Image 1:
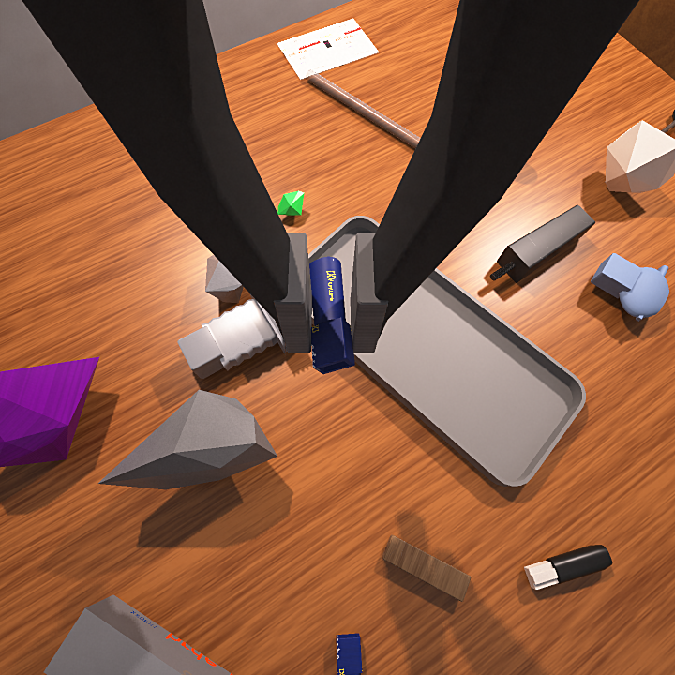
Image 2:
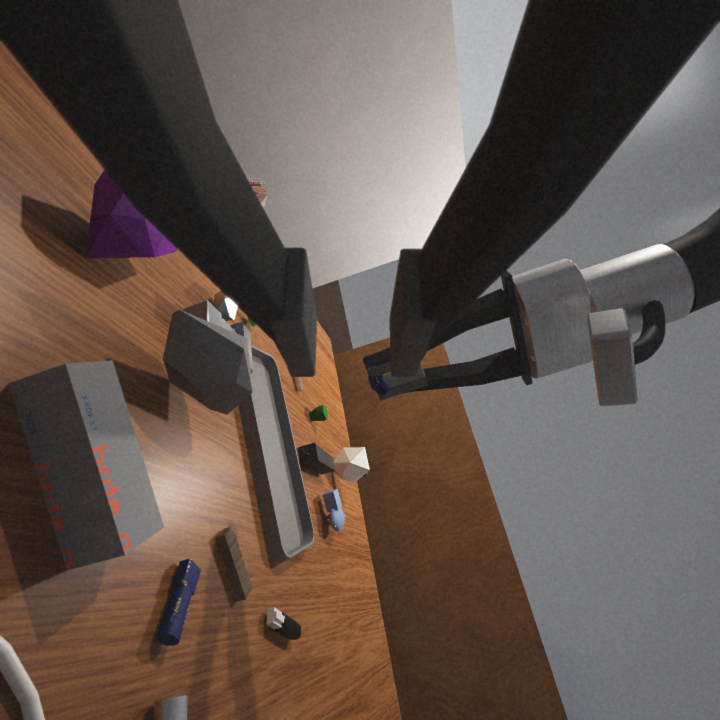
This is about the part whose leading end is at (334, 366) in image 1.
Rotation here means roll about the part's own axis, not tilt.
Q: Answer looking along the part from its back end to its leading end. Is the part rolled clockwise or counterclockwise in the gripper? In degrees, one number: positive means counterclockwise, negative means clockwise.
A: -28

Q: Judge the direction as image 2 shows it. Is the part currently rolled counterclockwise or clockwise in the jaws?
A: counterclockwise

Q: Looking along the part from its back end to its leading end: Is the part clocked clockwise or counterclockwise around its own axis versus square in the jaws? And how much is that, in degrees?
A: clockwise, 28°

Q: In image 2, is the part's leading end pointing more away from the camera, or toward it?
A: toward

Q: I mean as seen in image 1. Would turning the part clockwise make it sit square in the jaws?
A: yes
